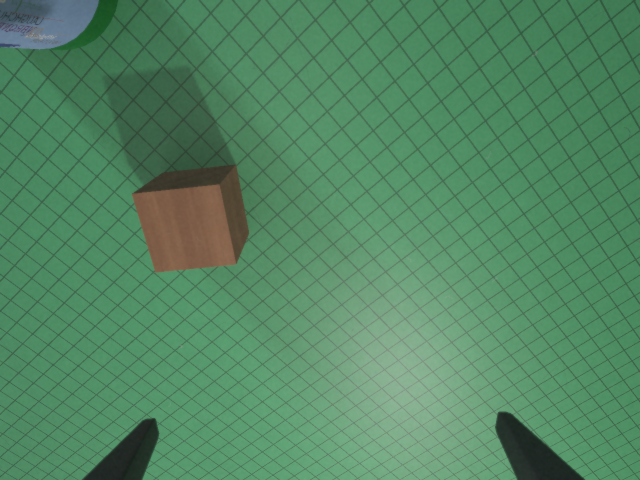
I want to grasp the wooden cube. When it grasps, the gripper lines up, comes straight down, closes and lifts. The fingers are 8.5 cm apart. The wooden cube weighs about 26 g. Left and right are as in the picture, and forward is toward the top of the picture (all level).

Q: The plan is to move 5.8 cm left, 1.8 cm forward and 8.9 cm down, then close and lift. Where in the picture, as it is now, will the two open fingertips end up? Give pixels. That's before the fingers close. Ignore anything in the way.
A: (91, 229) and (287, 225)

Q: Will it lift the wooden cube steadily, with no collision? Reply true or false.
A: true
